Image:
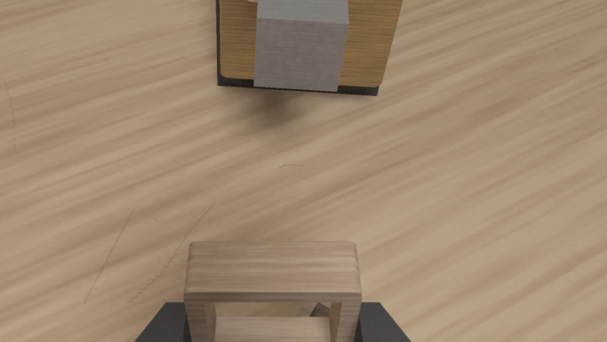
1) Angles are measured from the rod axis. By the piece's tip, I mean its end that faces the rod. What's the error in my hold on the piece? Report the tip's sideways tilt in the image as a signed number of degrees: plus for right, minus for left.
-2°
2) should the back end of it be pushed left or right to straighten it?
left
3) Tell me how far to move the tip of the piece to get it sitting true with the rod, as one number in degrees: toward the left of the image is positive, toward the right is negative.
-2°
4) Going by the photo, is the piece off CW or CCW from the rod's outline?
It's off 3° CCW.
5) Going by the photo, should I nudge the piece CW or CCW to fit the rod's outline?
Nudge it 3° CW.
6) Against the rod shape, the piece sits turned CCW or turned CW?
CCW
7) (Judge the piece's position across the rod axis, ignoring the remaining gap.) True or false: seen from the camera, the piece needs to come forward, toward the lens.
True
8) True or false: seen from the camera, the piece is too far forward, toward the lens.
False
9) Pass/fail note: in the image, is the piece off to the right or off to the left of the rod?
Off to the left
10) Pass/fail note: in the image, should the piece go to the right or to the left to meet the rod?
To the right
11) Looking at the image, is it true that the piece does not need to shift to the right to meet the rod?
No
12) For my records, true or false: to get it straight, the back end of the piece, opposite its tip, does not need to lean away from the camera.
False
